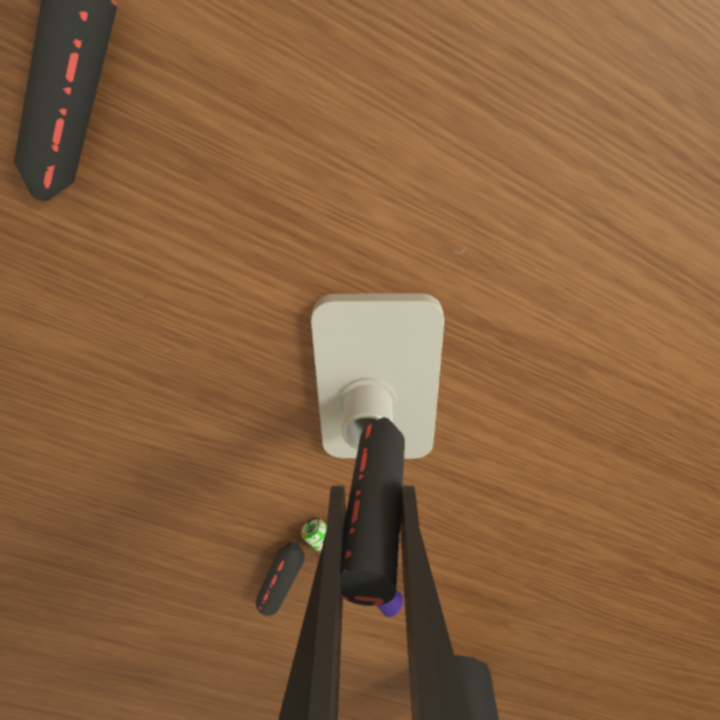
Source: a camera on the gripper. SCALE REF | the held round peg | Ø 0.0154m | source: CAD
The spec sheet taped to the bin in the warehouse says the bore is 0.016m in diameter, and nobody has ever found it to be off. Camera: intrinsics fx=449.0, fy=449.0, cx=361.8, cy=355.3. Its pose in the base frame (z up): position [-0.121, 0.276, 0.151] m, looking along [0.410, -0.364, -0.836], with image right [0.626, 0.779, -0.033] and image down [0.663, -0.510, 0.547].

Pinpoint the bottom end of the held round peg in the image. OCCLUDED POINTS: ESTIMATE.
(384, 422)
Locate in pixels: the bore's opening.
(367, 433)
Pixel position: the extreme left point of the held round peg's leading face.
(377, 421)
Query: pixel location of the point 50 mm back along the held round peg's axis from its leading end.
(369, 549)
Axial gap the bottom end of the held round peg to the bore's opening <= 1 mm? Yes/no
no
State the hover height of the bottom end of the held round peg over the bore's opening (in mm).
3.6 mm
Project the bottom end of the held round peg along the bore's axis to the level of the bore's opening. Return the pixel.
(384, 415)
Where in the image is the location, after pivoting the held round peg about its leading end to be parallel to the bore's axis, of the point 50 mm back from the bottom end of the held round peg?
(386, 551)
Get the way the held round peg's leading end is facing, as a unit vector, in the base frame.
[0.06, 0.07, -1.00]
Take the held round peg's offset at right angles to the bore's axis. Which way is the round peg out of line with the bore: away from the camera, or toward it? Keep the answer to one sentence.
It is out of line toward the camera.
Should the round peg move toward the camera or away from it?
away
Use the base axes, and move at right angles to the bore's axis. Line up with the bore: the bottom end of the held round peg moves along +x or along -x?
+x
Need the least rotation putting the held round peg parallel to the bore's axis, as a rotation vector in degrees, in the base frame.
[-4, 3, 0]
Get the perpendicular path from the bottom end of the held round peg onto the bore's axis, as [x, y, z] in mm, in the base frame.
[3.1, -10.4, 0.0]
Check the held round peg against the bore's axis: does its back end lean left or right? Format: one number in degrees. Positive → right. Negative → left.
-5
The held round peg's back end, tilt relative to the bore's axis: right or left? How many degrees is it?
left, 5°
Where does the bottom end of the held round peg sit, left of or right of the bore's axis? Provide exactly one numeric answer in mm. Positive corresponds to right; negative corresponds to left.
6.2
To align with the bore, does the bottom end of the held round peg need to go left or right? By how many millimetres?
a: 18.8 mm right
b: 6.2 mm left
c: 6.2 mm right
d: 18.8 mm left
b
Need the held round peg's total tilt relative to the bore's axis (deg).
5°
